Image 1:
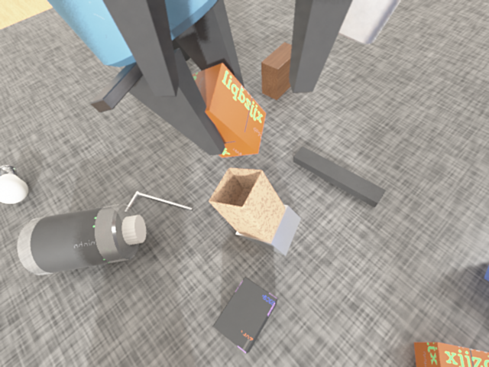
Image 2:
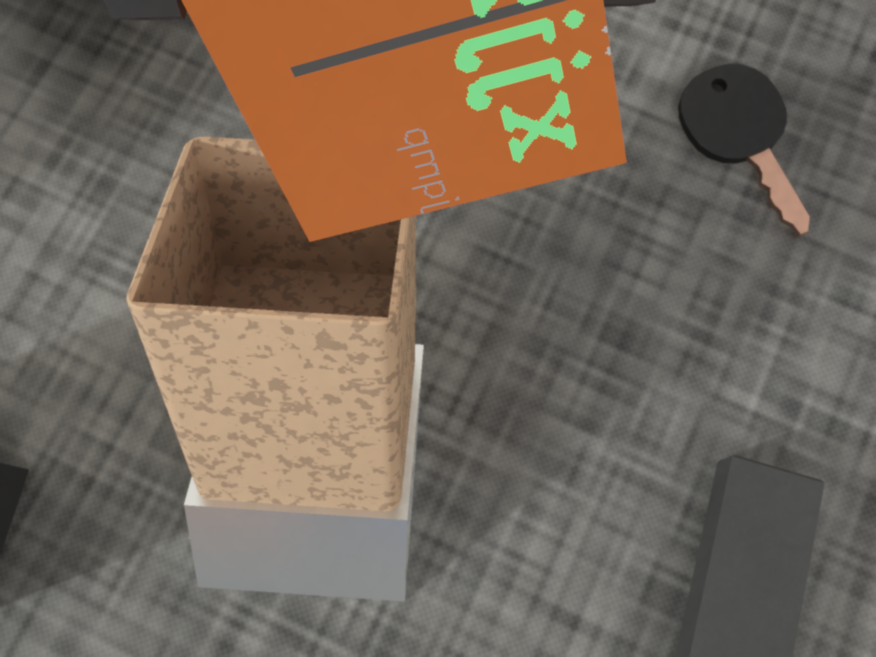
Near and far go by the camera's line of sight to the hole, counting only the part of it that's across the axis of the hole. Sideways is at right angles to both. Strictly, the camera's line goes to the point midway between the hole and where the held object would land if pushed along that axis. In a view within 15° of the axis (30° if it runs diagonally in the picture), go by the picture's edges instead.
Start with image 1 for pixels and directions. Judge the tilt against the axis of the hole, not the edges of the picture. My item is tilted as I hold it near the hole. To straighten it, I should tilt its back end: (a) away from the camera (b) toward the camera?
a
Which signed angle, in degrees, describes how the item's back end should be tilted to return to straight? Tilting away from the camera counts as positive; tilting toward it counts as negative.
+10.6°
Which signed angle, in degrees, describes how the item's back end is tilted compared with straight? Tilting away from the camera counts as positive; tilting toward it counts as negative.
-10.6°
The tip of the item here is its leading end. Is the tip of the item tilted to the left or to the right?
The tip is tilted to the right.
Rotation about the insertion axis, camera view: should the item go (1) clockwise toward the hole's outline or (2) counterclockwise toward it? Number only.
1
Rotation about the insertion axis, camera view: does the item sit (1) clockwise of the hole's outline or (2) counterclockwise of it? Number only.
2
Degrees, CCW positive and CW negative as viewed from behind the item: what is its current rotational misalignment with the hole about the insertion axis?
7.2°
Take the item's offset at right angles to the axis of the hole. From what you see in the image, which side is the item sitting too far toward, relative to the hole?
The right
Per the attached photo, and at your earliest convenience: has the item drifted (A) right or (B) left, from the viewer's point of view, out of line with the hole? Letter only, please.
A
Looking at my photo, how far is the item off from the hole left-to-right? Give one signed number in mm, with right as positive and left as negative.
+31 mm
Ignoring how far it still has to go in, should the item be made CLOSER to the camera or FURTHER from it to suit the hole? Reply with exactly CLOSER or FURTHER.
CLOSER
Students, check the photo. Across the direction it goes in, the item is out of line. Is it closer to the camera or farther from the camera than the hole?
Farther
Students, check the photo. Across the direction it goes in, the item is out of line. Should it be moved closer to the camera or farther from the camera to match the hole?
Closer
